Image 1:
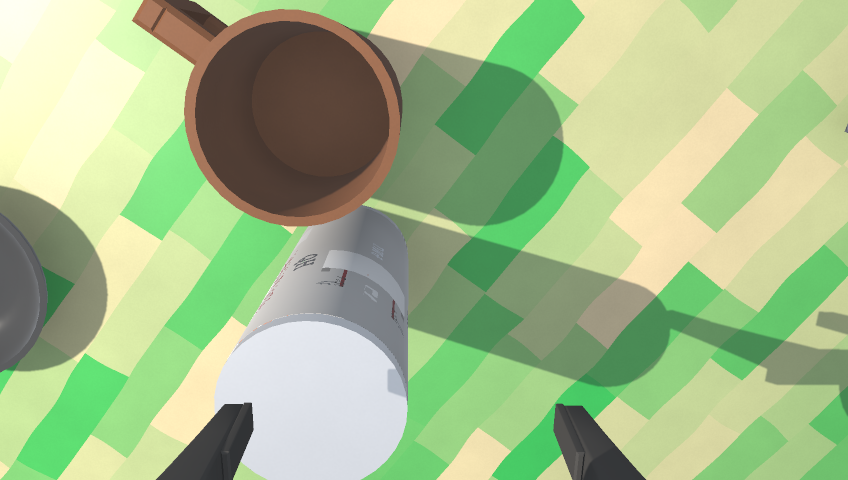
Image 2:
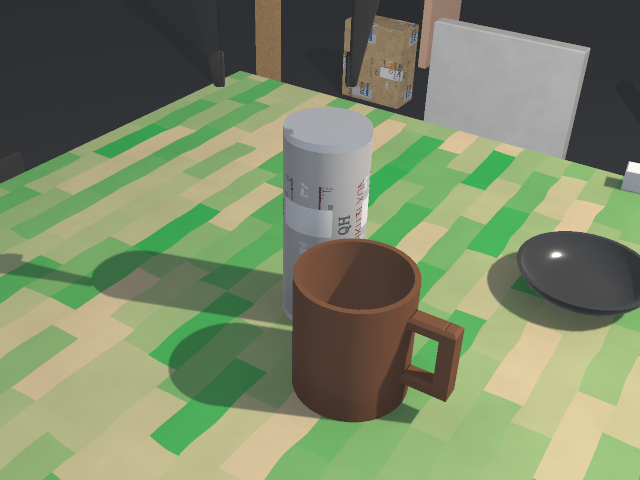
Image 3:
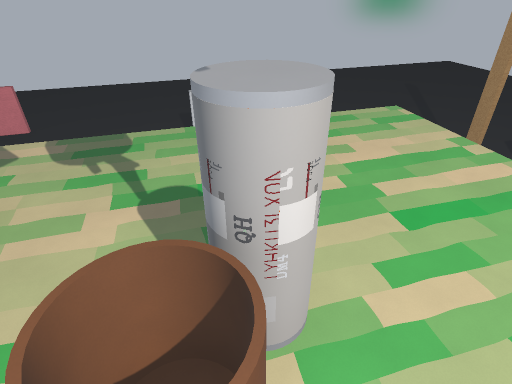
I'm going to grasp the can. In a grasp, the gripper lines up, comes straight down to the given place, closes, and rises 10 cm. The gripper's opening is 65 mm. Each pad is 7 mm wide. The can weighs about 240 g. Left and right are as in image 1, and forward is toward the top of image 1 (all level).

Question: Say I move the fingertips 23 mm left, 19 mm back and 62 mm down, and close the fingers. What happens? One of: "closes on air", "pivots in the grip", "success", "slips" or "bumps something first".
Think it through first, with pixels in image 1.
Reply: Open fingertips: (234, 360) and (437, 362)
Their height above the table: 105 mm
Way in: clear.
The fingers overlap it by 29 mm from their tips.
Width at the pads: 52 mm
Once gripped, the pads press on it head-on.
Weight: about 240 g
Center of mass: (338, 312), 1 mm horizontally from the middle of where it's gripped
The pads can hold that.
Answer: success
